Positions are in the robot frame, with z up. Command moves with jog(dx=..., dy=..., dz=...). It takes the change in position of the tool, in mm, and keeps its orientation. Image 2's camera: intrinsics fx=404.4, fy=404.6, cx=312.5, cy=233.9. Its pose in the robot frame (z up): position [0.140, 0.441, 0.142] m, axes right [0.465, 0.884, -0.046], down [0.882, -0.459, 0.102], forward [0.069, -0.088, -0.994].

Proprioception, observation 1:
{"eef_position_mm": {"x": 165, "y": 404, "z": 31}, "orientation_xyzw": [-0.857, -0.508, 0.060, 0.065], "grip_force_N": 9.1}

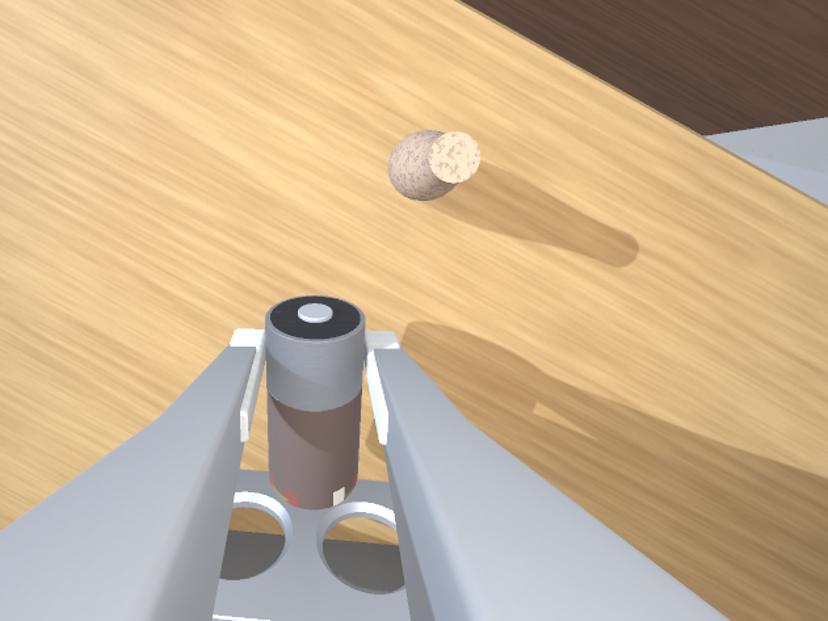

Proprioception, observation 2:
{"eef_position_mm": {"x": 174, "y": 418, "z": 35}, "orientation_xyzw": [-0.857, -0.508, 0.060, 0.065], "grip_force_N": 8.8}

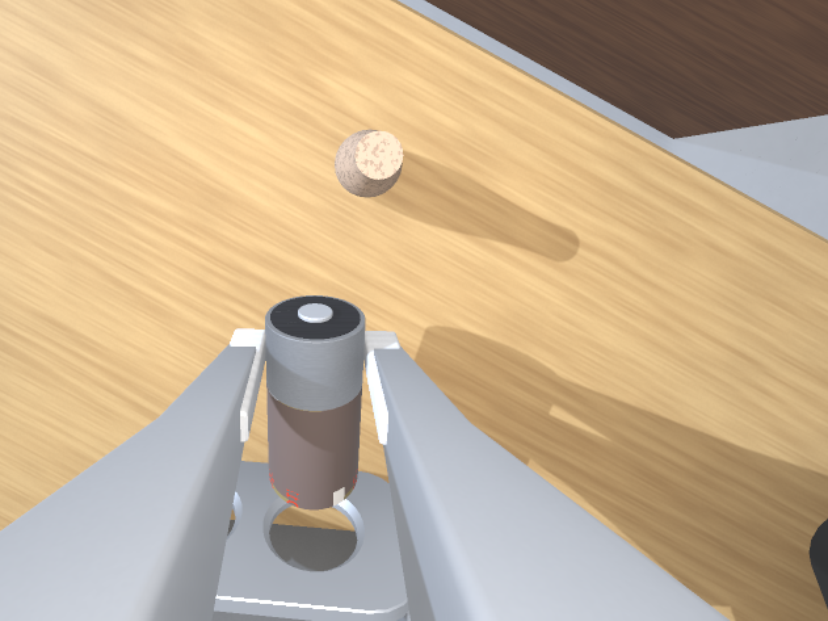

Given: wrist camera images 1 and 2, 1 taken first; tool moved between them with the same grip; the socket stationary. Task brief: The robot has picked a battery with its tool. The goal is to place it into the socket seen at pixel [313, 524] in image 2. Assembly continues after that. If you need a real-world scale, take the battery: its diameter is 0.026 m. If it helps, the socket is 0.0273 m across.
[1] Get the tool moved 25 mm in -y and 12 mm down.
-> jog(dx=0, dy=-25, dz=-12)

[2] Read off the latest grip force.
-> 8.8 N

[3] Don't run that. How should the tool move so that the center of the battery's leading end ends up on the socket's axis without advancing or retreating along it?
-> jog(dx=1, dy=1, dz=-4)
